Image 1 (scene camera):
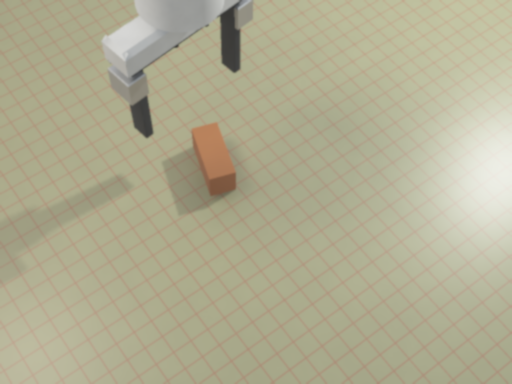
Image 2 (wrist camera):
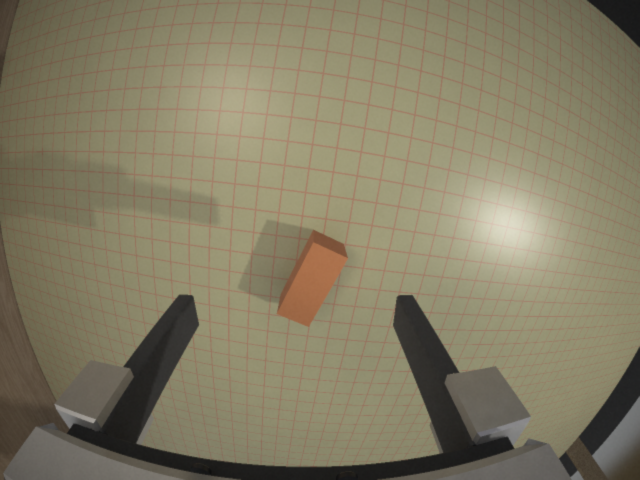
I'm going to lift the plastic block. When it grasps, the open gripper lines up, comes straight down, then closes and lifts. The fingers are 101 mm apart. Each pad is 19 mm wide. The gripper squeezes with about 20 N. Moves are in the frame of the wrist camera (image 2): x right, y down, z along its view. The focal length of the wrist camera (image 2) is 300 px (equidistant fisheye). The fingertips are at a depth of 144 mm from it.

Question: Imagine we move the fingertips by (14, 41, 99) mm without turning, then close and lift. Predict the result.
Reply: The fingers miss it, and close on air.

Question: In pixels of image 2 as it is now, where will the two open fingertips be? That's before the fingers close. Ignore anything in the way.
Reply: (261, 331) and (380, 330)

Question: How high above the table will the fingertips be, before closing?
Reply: 23 mm
